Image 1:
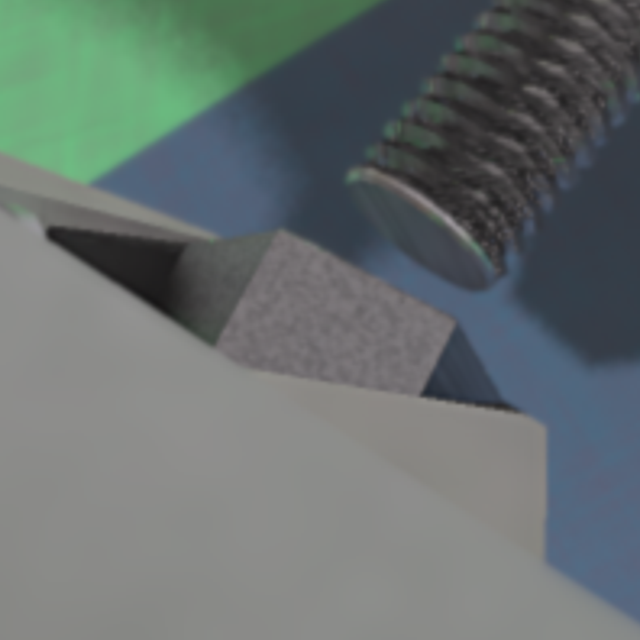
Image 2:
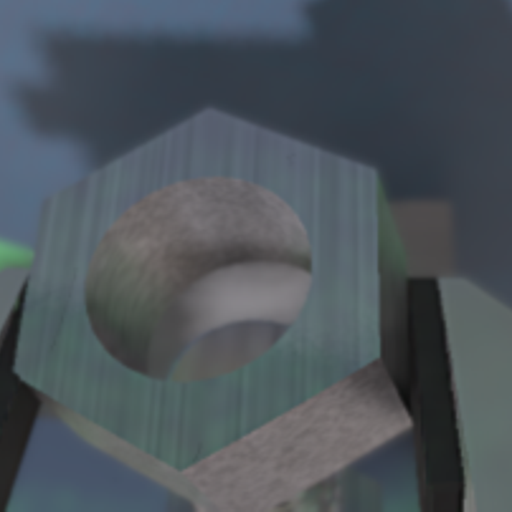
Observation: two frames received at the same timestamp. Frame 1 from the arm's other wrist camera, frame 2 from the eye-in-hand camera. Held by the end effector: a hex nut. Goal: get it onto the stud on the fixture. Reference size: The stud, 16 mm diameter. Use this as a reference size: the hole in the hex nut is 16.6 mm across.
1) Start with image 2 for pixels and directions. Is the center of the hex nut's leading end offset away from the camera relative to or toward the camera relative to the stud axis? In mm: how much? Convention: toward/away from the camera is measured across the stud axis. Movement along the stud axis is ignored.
Toward, 0.1 mm
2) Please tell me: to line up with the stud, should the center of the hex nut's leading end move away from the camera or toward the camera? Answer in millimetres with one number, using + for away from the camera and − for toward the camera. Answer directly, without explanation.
0.1
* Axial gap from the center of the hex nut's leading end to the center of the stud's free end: 9.2 mm
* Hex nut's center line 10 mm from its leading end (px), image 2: (210, 297)
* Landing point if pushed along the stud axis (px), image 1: (416, 236)
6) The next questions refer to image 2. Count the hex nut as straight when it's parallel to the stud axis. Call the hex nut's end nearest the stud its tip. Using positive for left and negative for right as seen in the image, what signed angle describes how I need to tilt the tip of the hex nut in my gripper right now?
12°
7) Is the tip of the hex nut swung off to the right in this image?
Yes.
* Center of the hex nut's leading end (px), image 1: (349, 322)
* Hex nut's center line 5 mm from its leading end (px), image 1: (321, 374)
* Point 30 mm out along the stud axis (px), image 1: (192, 523)
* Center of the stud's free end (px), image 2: (253, 395)
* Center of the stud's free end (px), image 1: (416, 237)
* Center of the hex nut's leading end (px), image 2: (247, 352)
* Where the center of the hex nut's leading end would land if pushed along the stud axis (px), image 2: (253, 395)
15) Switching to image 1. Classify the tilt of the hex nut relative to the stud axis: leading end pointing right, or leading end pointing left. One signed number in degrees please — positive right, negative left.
-10
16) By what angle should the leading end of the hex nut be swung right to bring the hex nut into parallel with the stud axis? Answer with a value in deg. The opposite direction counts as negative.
10
